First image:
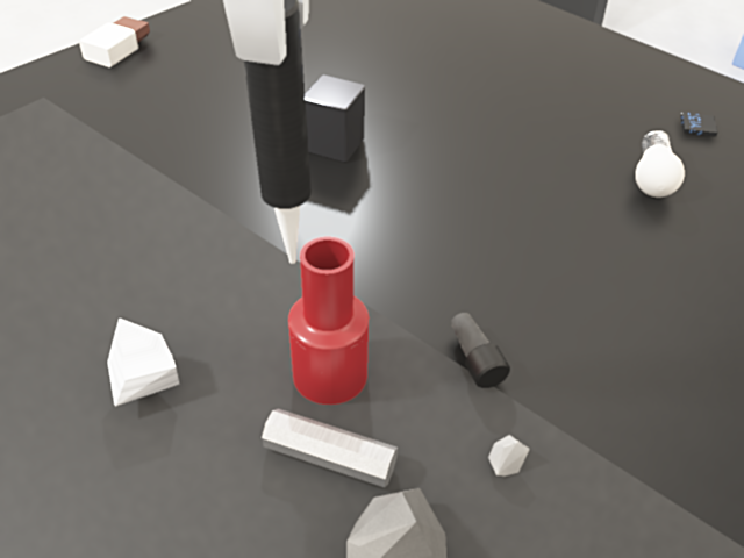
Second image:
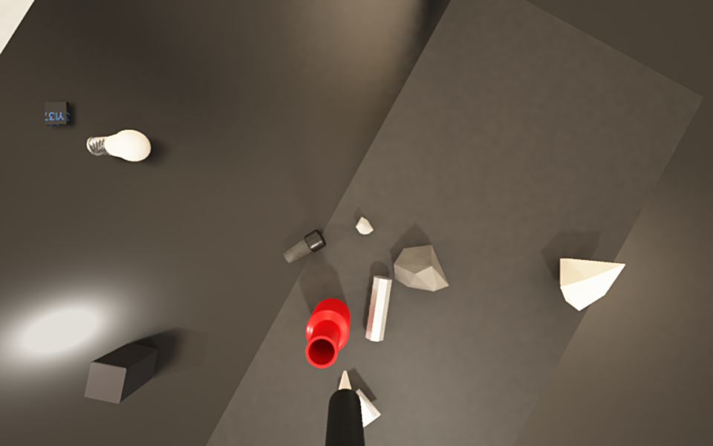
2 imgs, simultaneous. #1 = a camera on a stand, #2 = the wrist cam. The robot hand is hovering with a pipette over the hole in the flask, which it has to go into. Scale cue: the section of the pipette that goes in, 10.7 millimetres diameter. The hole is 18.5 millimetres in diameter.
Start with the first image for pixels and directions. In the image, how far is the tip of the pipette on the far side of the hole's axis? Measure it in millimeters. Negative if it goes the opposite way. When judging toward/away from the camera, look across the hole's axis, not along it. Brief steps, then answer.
The first image: tip at (292, 261), hole at (327, 254)
The second image: tip at (344, 372), hole at (321, 351)
Let g be the gap along the axis, d the offset away from the first image's camera, and s the offset to the right in the first image
s ≈ -13.7 mm
In the first image it looks -2.3 mm out along the axis: 0.73 g + 0.68 d + 0.02 s = -2.3
In the second image it looks 18.6 mm across the axis (right is positive): -0.84 d - 0.54 s = 18.6
Solving: g = 9.6 mm, d = -13.3 mm
Answer: -13.3
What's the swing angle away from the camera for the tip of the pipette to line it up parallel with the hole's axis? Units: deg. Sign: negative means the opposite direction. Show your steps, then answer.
If it were straight, the pipette would be seen about 46° from end-on
It's seen about 44° from end-on
Its rear end leans 46 - 44 = 2° toward the camera, so its tip points away from the camera
Answer: -2
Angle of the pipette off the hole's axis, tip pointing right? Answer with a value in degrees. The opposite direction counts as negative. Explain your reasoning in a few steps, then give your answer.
Tip at (292, 261)
50 mm back along its center line: (282, 159)
If it were straight, that would be at (285, 155)
The difference has a component of 2.5 px left
At about 2.96 px/mm, that's 2.5 / 2.96 = 0.8 mm
Its rear end leans asin(0.8 / 50) = 1° that way, so its tip points right
Answer: 1
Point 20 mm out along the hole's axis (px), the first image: (326, 217)
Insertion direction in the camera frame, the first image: [-0.02, 0.71, 0.71]
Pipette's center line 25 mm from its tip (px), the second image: (345, 393)
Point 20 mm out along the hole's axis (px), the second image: (317, 365)
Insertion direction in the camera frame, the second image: [0.00, 0.00, 1.00]
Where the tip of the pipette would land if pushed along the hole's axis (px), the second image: (345, 365)
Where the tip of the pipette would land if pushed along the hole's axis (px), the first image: (294, 279)
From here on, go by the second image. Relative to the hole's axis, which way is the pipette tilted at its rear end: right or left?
Right
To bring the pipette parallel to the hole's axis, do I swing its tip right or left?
Right
